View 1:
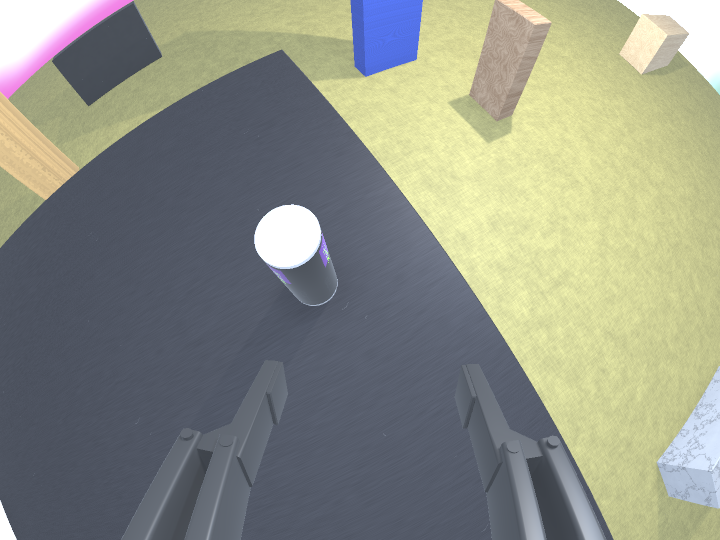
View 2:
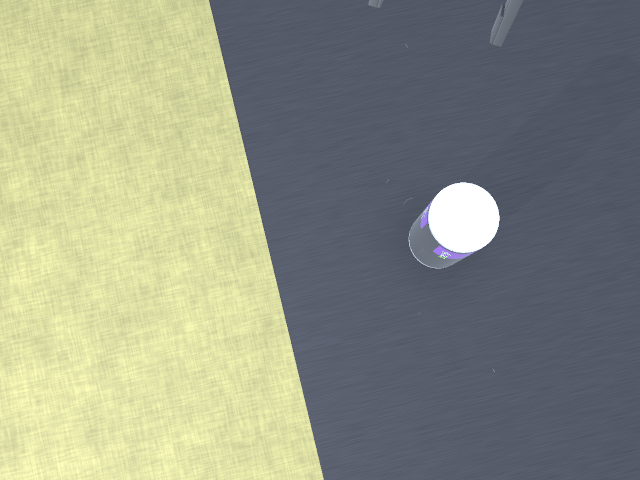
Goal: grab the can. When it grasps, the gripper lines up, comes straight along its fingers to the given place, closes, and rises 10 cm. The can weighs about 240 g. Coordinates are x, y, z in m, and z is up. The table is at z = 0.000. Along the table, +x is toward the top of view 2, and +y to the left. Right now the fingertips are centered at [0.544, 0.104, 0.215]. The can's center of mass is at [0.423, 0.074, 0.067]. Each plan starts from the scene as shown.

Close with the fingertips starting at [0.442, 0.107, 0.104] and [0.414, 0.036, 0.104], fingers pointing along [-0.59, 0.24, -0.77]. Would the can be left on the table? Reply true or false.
false

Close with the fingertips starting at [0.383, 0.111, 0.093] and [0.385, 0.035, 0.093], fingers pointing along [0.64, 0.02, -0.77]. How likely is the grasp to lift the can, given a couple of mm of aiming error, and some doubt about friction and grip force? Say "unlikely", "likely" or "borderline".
unlikely

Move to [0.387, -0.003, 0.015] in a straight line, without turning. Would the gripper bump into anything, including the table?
Yes

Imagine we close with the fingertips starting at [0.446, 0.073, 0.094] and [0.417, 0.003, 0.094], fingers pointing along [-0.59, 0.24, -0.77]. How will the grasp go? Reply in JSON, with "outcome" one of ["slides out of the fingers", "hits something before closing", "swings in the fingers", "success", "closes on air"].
{"outcome": "hits something before closing"}

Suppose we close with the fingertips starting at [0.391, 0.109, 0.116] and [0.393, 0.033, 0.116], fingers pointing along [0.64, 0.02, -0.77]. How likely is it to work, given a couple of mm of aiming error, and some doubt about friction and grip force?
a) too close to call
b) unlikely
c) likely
b

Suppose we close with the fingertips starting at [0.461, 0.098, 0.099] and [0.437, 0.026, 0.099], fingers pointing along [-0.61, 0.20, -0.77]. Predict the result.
It slips out as the fingers close.

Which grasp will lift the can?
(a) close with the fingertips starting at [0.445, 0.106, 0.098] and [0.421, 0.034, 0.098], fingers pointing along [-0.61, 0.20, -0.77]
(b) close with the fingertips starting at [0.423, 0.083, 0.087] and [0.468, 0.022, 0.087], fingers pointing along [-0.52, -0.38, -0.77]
(a)

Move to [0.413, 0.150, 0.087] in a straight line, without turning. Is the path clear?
No

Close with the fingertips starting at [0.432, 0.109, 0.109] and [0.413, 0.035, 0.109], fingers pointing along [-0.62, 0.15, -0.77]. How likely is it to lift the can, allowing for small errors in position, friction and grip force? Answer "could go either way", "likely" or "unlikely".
likely

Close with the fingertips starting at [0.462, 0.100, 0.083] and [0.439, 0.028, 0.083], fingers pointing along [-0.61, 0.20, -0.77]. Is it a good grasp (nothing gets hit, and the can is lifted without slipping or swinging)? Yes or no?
No

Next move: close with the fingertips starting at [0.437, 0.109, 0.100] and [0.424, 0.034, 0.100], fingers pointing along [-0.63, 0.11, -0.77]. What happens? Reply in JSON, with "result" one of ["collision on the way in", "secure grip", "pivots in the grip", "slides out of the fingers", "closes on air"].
{"result": "secure grip"}

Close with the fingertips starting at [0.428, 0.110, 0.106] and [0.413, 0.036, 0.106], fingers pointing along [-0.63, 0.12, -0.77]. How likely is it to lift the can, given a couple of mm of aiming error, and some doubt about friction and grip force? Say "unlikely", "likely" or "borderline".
likely

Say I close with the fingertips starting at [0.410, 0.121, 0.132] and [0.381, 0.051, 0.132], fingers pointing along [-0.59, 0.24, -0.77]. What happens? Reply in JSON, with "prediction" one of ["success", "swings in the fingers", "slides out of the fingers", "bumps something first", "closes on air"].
{"prediction": "slides out of the fingers"}

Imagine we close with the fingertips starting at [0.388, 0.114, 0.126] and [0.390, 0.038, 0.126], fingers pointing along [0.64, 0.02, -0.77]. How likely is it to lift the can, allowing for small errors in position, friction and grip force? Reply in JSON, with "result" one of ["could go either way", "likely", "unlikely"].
{"result": "unlikely"}

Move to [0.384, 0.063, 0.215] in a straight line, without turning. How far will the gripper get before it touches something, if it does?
All the way
